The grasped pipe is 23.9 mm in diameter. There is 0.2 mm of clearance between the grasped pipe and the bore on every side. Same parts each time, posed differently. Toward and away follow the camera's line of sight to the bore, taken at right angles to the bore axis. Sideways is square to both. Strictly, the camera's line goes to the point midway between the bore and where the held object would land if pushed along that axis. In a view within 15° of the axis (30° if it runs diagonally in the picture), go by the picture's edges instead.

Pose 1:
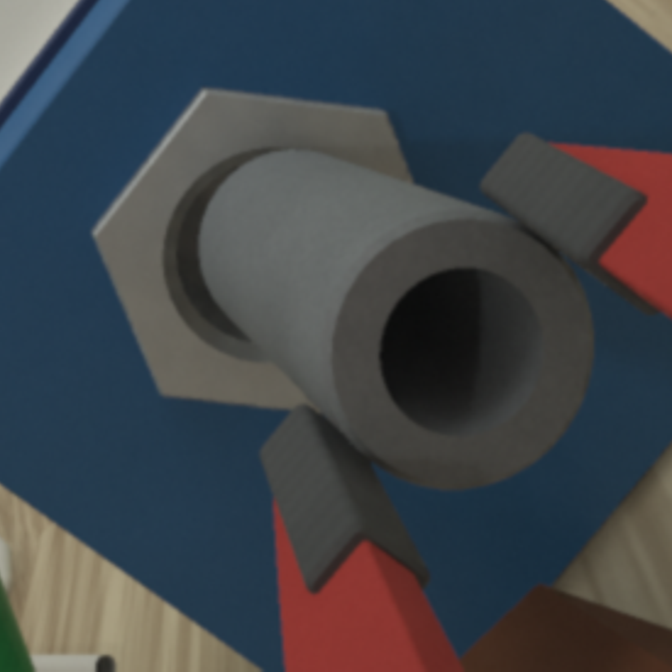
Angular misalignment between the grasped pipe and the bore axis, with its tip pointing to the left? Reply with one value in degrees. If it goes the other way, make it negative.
4

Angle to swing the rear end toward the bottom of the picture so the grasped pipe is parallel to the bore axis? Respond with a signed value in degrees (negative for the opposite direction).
4
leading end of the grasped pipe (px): [293, 245]

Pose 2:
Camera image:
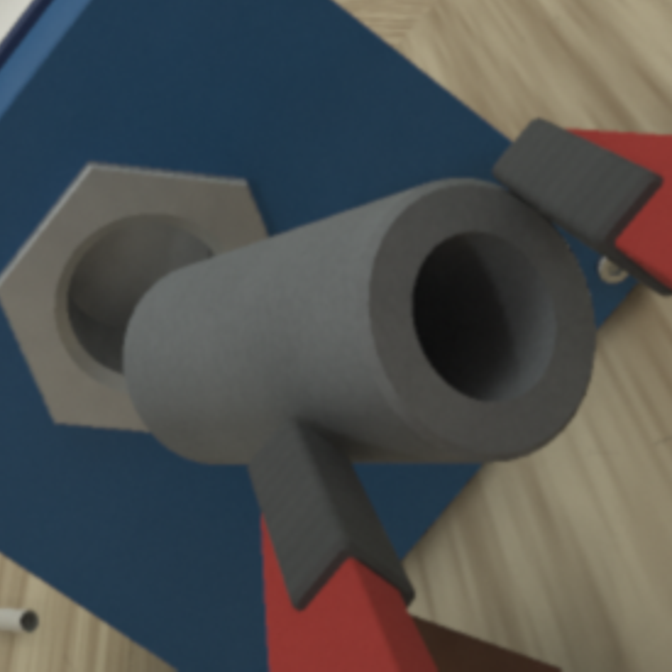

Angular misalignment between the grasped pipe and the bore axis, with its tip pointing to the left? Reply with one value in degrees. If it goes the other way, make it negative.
24

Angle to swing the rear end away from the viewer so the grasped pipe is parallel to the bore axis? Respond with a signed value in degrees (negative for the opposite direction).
19
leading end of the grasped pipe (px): [215, 362]

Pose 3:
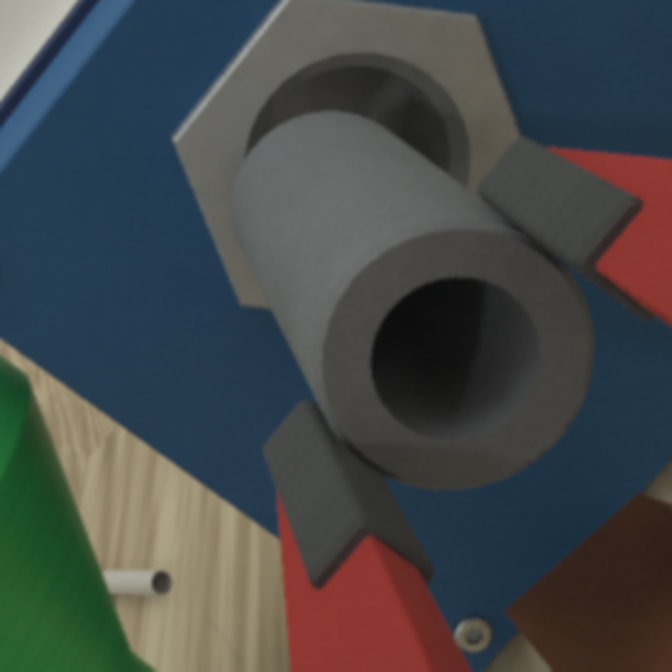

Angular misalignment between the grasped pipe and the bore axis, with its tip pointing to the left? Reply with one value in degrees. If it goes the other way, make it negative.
0

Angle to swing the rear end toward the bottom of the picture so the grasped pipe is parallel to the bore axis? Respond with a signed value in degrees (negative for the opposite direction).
1
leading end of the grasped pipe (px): [327, 206]

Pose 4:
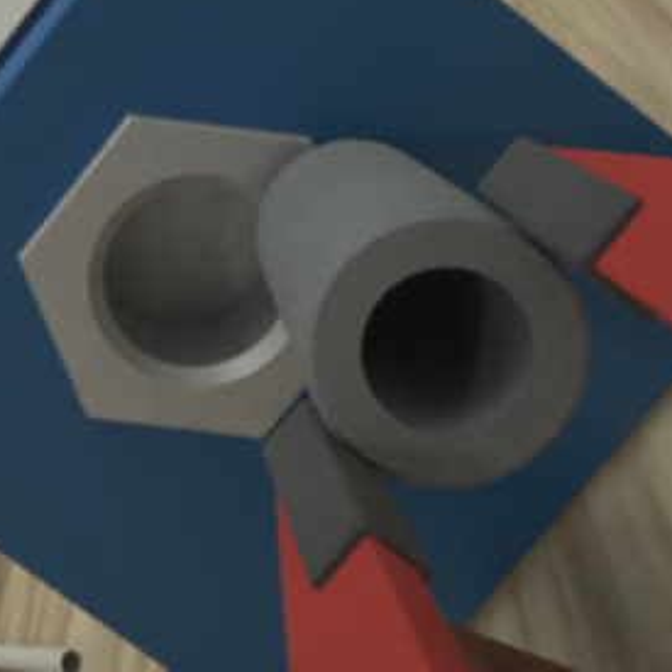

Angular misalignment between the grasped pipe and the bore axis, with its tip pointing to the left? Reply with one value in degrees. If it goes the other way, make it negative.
-1

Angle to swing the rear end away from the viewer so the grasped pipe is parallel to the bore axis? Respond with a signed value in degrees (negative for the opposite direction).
6
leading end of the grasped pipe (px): [353, 235]

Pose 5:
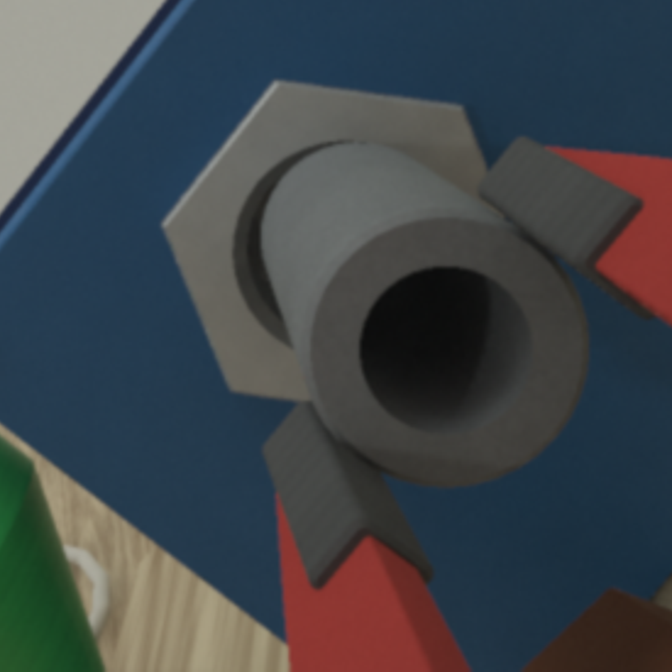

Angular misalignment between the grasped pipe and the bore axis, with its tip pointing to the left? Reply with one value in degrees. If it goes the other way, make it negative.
-1

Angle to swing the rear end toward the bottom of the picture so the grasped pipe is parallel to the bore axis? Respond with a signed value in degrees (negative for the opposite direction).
2
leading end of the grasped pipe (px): [358, 238]

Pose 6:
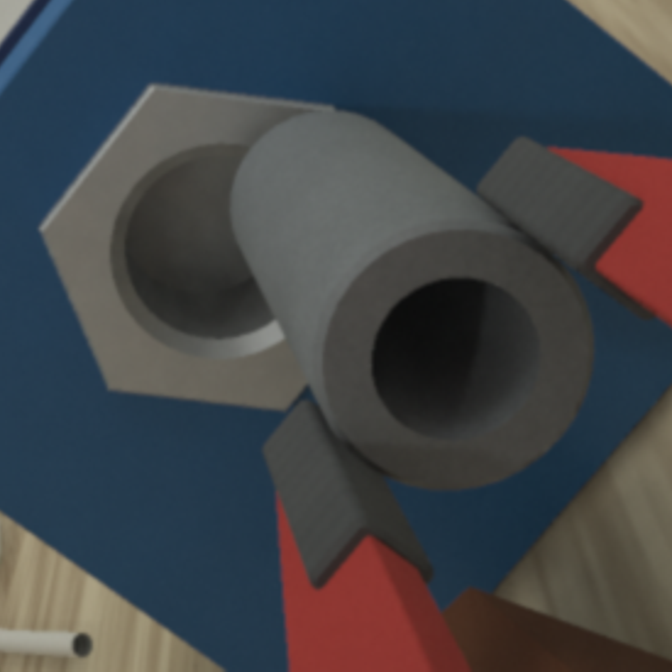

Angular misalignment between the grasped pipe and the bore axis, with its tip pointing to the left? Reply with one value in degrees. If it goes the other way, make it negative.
0

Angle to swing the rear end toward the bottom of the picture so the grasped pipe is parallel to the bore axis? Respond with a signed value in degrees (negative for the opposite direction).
0
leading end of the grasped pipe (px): [326, 205]

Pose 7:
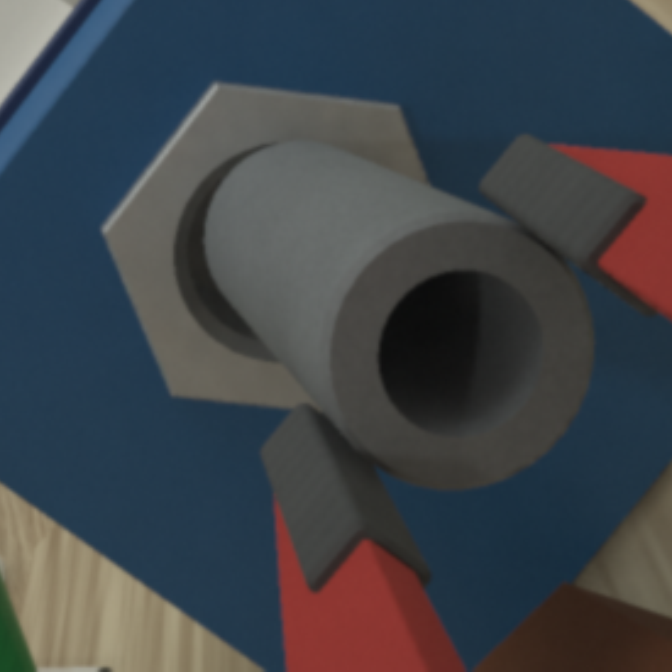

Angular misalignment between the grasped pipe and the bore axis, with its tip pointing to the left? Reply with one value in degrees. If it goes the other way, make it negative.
2

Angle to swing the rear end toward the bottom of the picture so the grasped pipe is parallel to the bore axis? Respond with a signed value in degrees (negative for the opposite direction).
2
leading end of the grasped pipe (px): [299, 236]

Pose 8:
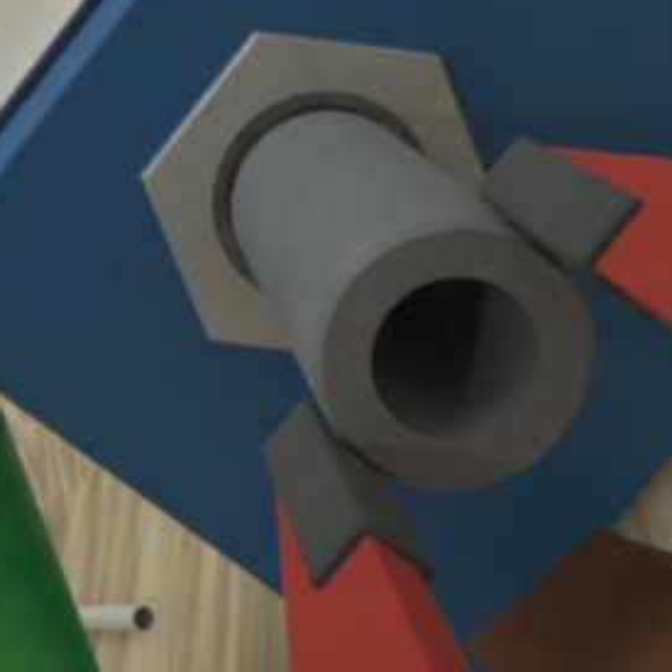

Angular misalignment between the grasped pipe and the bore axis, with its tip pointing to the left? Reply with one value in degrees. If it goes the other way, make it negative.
0

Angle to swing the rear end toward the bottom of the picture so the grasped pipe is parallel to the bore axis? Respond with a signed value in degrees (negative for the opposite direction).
0
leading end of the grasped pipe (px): [327, 206]
